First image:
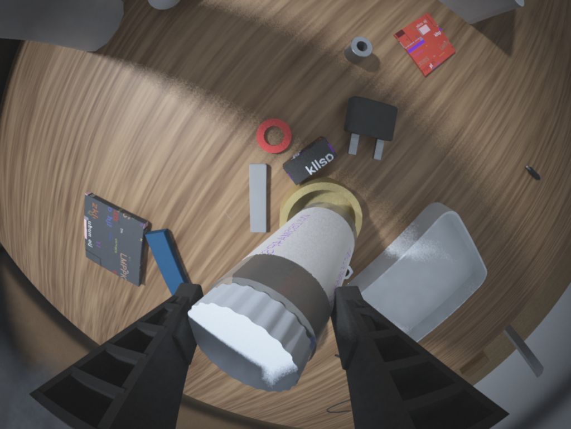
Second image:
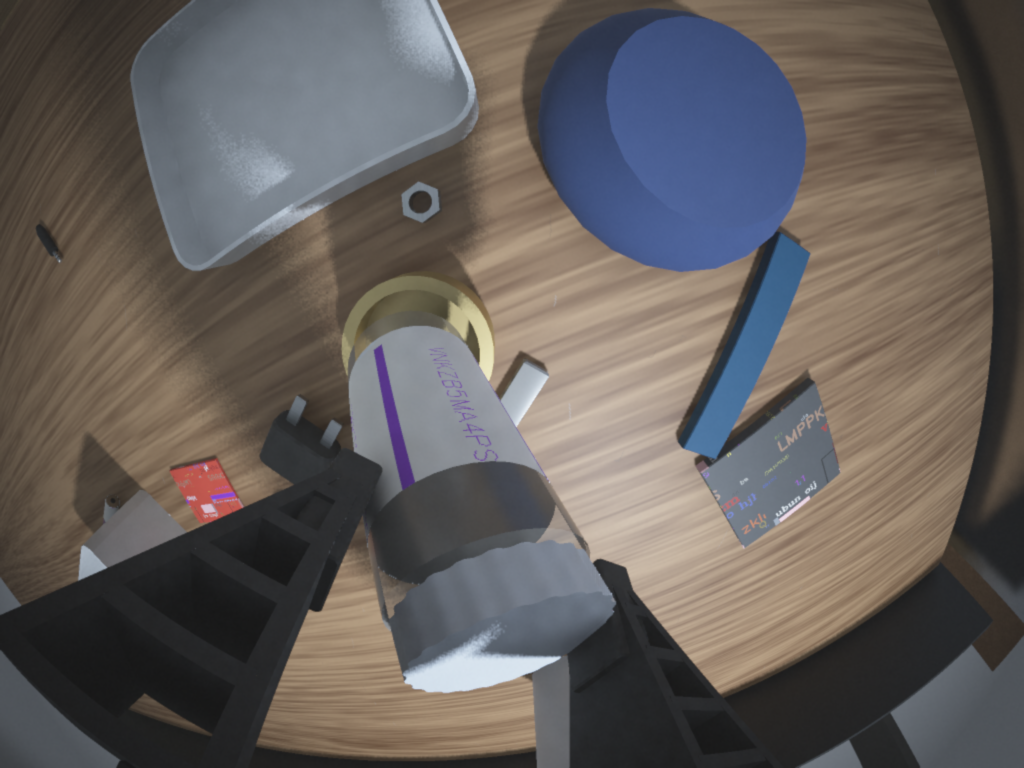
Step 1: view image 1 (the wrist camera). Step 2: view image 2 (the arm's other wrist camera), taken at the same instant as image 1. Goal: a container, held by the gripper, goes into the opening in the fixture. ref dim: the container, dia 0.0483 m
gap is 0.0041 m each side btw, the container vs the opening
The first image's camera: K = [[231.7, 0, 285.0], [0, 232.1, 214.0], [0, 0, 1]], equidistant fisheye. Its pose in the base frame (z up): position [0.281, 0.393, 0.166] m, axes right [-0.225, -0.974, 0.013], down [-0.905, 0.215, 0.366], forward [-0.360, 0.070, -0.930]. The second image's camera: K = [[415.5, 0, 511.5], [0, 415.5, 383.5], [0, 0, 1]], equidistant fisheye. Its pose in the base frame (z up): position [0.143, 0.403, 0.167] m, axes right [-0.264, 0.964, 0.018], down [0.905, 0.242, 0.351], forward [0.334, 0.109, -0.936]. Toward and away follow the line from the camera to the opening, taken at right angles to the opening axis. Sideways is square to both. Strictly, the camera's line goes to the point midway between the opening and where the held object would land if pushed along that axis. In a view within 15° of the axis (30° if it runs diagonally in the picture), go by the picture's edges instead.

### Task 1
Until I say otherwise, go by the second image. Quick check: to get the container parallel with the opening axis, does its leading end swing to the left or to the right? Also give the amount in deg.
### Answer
right, 20 deg
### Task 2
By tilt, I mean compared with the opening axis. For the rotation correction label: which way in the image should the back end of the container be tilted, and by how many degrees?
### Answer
Left, 20°
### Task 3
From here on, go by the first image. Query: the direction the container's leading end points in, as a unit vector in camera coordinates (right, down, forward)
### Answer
[0.40, -0.30, 0.87]
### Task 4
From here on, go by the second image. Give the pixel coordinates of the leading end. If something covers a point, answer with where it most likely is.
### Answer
[408, 365]
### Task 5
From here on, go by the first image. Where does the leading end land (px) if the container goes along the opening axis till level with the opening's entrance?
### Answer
[321, 224]
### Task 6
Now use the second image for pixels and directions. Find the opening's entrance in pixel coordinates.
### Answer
[415, 354]
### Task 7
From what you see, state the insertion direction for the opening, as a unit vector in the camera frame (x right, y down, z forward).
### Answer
[-0.02, -0.35, 0.94]
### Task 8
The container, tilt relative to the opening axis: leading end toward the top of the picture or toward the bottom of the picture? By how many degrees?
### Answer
up, 13 deg
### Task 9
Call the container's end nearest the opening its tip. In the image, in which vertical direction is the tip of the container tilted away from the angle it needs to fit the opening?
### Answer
Up
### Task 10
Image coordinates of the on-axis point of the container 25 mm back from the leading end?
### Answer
[419, 400]
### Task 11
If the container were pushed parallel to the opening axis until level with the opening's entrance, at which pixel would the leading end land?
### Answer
[415, 354]
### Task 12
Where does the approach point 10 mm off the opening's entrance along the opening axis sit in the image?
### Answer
[410, 361]
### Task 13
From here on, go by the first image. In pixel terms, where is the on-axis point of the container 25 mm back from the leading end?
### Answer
[315, 247]
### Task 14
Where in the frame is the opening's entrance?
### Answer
[321, 223]
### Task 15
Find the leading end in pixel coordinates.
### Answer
[324, 232]
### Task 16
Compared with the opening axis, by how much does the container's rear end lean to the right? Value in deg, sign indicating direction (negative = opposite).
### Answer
-21
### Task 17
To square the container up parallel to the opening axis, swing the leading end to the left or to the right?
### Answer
left
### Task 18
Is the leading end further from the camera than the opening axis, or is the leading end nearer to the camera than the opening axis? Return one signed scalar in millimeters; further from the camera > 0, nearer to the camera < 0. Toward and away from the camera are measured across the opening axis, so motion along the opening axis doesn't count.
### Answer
0.3
